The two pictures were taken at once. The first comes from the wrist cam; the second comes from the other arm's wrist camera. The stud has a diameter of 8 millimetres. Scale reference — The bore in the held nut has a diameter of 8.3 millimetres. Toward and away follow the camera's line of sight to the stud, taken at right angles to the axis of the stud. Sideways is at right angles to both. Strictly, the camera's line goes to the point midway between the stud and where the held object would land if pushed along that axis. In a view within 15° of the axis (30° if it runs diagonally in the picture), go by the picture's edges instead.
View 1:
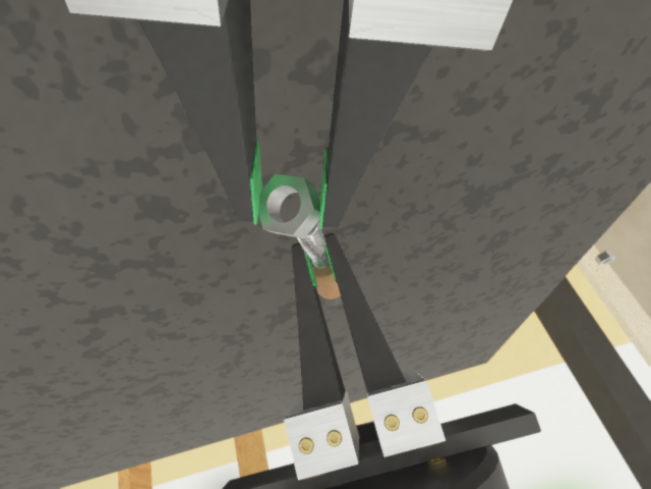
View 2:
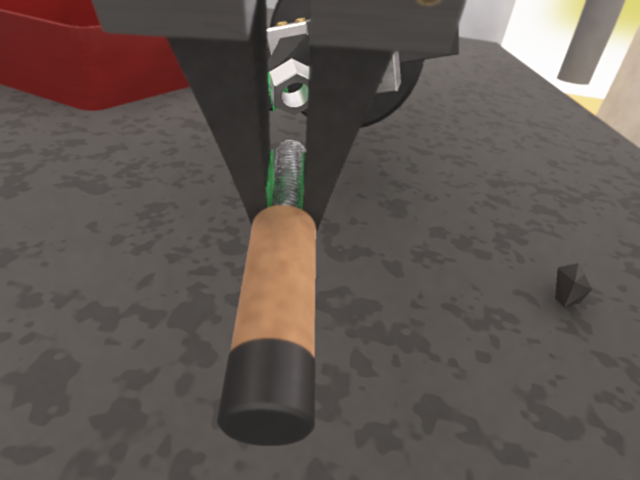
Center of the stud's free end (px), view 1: [305, 224]
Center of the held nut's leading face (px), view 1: [295, 209]
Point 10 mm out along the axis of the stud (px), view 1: [298, 209]
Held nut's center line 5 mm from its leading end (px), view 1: [286, 205]
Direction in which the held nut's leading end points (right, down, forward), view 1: [0.34, 0.10, 0.93]
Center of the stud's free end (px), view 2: [291, 152]
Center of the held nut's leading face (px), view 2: [295, 95]
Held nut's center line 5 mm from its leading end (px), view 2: [292, 84]
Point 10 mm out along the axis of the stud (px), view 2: [293, 133]
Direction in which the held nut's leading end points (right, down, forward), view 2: [0.25, 0.80, -0.55]
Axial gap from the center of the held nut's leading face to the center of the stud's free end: 21.4 mm
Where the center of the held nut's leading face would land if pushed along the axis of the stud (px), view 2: [292, 132]
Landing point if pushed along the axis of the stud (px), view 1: [310, 242]
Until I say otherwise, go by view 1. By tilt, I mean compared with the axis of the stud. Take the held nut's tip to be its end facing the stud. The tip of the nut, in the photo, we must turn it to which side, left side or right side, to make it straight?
left
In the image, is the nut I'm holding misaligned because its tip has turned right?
Yes
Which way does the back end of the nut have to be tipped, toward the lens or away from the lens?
Away from the lens
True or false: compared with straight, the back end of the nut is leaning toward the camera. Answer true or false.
true
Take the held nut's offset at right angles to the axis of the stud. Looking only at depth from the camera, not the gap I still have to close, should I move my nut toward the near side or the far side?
Toward the far side.
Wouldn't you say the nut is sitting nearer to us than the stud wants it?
Yes
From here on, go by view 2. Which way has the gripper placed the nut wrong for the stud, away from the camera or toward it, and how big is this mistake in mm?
Toward the camera, 5.9 mm.
